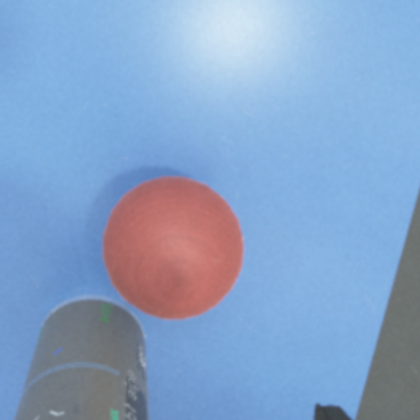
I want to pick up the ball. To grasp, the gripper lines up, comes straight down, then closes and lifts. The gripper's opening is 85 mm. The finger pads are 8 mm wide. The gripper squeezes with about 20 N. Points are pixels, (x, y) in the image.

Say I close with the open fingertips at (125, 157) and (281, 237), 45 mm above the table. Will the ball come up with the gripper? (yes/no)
no
